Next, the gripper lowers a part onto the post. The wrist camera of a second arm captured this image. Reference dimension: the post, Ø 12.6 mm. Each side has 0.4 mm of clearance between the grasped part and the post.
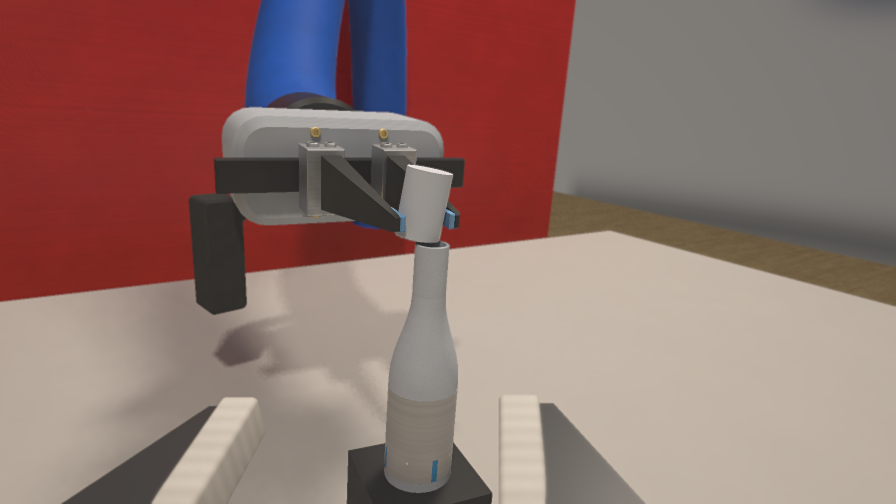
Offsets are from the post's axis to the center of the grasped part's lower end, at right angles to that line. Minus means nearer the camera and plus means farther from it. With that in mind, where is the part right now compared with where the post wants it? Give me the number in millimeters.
+4.4 mm
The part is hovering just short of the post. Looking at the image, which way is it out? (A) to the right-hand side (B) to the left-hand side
B
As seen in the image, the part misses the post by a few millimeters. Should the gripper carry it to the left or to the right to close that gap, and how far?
To the right, 5.9 mm
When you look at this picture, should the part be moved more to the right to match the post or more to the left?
right
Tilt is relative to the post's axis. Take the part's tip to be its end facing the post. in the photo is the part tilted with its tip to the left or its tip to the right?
left
